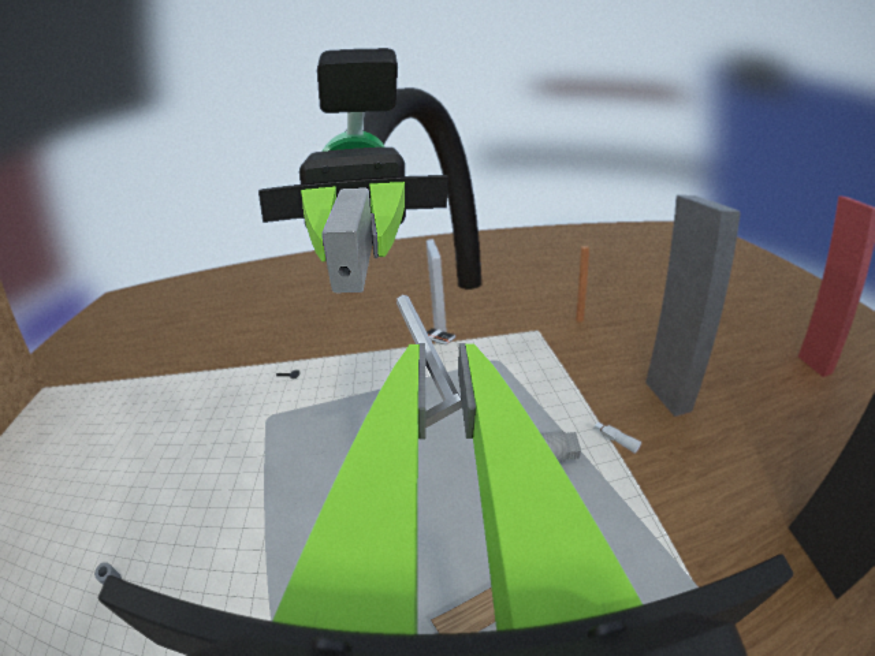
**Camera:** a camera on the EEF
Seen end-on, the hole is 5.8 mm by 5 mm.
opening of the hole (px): [344, 271]
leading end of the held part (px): [402, 299]
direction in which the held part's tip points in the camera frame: [-0.36, -0.67, 0.65]
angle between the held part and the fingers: 26°
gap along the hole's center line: 16.0 mm
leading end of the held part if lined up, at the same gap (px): [338, 296]
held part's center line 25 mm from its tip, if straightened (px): [399, 348]
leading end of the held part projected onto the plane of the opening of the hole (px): [404, 274]

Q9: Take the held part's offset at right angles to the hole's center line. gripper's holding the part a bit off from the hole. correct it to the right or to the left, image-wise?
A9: to the left

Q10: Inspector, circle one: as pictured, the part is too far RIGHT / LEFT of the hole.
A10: Right

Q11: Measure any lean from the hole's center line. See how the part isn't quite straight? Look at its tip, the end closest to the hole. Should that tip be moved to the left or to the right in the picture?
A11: Right

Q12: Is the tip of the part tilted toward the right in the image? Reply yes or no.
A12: no

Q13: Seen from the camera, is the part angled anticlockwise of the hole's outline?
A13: Yes

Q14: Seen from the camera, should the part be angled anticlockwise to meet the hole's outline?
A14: No
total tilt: 20°
